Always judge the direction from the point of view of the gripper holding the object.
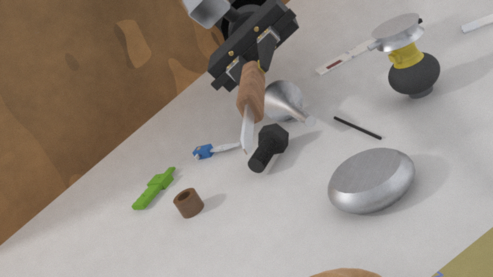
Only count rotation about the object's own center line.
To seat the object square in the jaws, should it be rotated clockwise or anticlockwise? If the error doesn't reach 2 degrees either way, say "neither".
Clockwise
